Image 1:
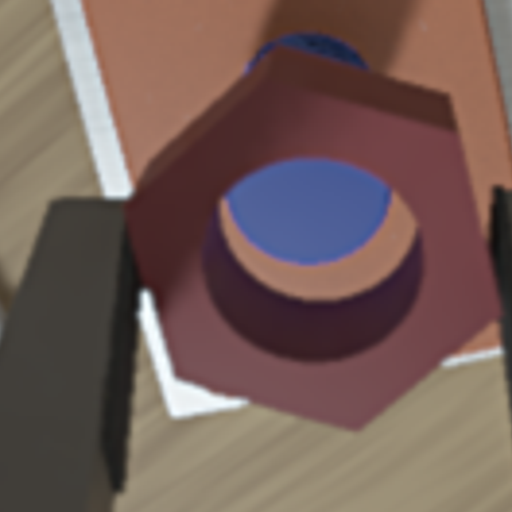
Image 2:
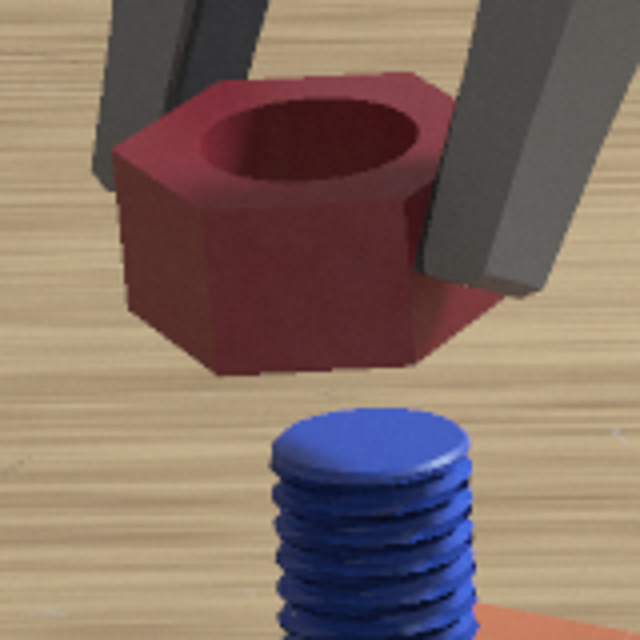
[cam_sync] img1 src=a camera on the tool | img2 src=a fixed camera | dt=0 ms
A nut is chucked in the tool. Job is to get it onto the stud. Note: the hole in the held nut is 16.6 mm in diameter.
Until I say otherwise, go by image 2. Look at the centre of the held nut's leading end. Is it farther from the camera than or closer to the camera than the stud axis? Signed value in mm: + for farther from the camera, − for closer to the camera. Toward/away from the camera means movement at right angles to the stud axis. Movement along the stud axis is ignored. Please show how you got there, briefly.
Image 2: leading end at [322, 303], stud at [370, 439]
Image 1: leading end at [319, 208], stud at [308, 193]
Let g be the gap along the axis, d the offset away from image 2's camera, and s the offset to the right in image 2
s ≈ -3.1 mm
In image 2 it looks 10.6 mm out along the axis: 0.94 g + 0.34 d = 10.6
In image 1 it looks 0.9 mm across the axis (right is positive): 0.72 d - 0.69 s = 0.9
Solving: g = 11.9 mm, d = -1.7 mm
So: -1.7
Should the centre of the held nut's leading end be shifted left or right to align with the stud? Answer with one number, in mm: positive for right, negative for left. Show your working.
Leading end at [322, 303], stud at [370, 439]
Gap along the axis ≈ 11.9 mm
Pushed straight on, it lands at [329, 449]
Its miss has a component of 40.9 px left
Scale that way ≈ 13.01 px/mm
Offset = 40.9 / 13.01 = 3.1 mm
So: 3.1
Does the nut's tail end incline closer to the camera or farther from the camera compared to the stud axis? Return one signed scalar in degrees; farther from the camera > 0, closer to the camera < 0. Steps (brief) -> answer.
If it were straight, the nut would be seen about 72° from end-on
It's seen about 66° from end-on
Its tail end leans 72 - 66 = 6° closer to the camera, so its leading end points farther from the camera
So: -6
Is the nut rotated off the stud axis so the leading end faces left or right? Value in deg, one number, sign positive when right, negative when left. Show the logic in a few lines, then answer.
Leading end at [322, 303]
10 mm back along its center line: [312, 182]
If it were straight, that would be at [316, 178]
The difference has a component of 4.2 px left
At about 13.29 px/mm, that's 4.2 / 13.29 = 0.3 mm
Its tail end leans asin(0.3 / 10) = 2° that way, so its leading end points right
So: 2
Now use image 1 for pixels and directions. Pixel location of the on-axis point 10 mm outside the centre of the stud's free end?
[309, 237]
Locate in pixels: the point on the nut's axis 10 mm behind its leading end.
[314, 248]
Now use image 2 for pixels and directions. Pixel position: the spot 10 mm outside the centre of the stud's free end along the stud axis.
[364, 317]
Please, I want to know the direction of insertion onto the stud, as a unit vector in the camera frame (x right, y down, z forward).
[0.00, 0.95, 0.32]
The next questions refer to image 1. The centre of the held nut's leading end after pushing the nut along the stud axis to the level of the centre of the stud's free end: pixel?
[318, 159]
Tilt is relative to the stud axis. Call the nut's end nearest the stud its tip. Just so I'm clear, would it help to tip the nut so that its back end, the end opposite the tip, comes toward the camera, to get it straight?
No
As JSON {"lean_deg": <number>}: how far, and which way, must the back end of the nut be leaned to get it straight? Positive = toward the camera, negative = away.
{"lean_deg": -5}
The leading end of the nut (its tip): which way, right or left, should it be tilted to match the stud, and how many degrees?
Left, 3°
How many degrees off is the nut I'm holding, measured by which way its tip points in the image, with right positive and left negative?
3°
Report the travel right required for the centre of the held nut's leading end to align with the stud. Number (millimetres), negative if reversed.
-0.9
